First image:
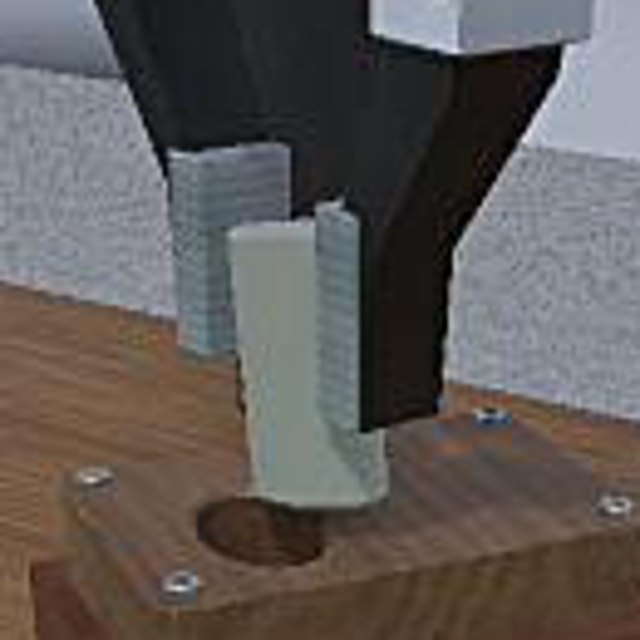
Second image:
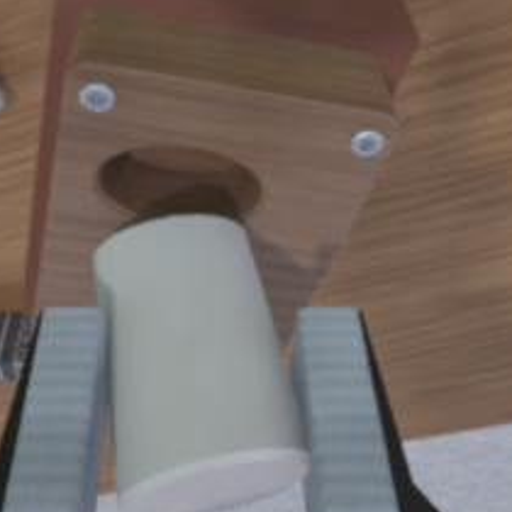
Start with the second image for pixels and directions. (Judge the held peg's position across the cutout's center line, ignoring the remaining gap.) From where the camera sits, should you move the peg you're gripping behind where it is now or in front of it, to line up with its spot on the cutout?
In front

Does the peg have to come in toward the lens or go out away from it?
in

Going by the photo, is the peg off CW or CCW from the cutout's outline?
It's off 12.5° CCW.

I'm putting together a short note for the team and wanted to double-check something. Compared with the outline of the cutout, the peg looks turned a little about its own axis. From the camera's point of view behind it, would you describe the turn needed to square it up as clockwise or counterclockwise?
Clockwise

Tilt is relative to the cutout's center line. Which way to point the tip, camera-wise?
Away from the camera.

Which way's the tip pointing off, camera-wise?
Toward the camera.

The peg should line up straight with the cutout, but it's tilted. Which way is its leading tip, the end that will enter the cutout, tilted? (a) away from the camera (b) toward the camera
b

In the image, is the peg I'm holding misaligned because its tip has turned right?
No

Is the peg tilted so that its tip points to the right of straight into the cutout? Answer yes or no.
no

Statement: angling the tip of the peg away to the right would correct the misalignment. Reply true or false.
true

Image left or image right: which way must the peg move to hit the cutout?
Image right

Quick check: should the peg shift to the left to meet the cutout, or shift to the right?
It should shift to the right.

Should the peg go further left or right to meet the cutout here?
right
